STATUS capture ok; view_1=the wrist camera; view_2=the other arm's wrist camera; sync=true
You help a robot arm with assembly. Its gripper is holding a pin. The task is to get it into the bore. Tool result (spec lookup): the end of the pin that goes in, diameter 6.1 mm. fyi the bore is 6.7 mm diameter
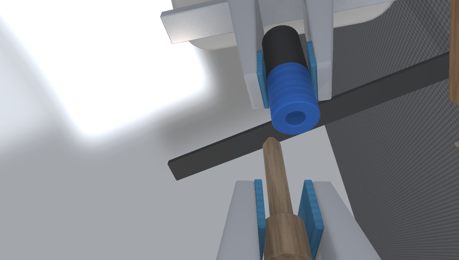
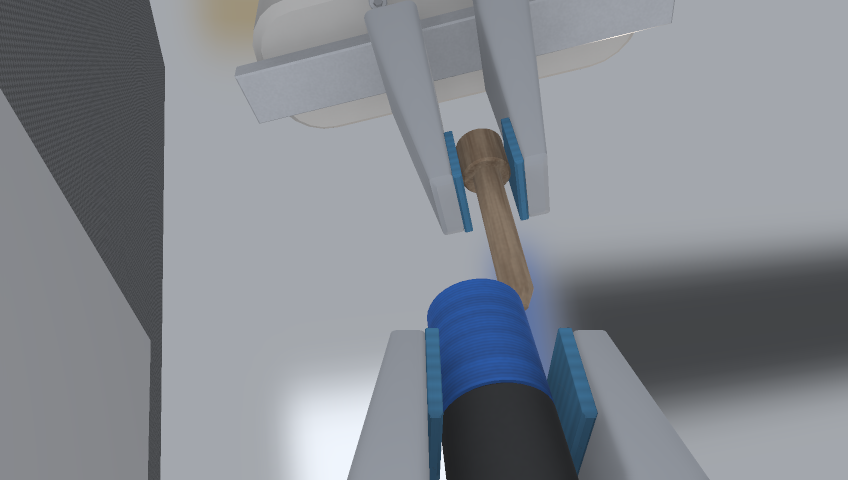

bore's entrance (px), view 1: [295, 119]
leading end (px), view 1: [270, 139]
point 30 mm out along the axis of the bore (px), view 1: [311, 199]
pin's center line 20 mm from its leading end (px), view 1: [276, 182]
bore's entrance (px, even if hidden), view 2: [474, 313]
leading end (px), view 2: [521, 307]
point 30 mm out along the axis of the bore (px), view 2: [452, 213]
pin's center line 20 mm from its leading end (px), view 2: [499, 226]
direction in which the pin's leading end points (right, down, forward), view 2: [0.09, 0.75, -0.66]
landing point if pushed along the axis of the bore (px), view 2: [527, 325]
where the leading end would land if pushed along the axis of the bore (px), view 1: [269, 130]
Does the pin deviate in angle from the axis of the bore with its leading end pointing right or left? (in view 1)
left
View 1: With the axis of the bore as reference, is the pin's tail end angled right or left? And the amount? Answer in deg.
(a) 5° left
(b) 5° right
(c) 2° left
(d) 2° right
d
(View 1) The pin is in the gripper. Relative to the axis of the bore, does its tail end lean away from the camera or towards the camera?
towards
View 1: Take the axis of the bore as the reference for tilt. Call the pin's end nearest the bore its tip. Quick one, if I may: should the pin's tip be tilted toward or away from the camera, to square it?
Toward
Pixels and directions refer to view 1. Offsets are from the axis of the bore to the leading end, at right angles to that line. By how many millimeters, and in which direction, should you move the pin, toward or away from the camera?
3.5 mm toward the camera
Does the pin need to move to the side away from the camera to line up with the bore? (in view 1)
No
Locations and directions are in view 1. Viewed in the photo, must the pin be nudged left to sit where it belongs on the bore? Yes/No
No
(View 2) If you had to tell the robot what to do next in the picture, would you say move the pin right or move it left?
I'd say move it left.
